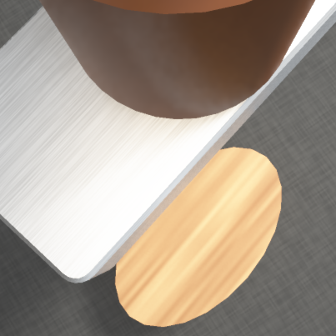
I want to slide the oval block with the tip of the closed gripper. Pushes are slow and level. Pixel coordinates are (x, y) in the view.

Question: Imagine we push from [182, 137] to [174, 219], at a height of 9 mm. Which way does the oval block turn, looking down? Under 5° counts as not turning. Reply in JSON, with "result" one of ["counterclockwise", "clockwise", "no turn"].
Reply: {"result": "counterclockwise"}
